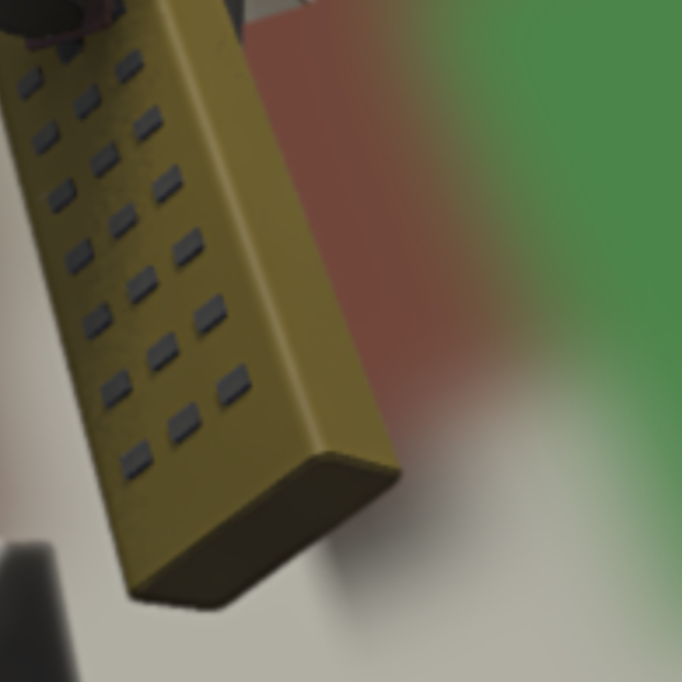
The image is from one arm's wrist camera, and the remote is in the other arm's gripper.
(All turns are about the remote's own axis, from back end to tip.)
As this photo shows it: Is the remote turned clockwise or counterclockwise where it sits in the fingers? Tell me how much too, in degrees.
6° counterclockwise
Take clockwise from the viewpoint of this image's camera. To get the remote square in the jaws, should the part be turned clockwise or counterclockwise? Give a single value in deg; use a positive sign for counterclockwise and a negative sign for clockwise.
-6
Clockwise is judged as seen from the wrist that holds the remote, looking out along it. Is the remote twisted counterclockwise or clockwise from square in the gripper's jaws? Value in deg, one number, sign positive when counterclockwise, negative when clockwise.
-6
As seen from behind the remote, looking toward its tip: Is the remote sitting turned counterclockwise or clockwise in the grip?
clockwise
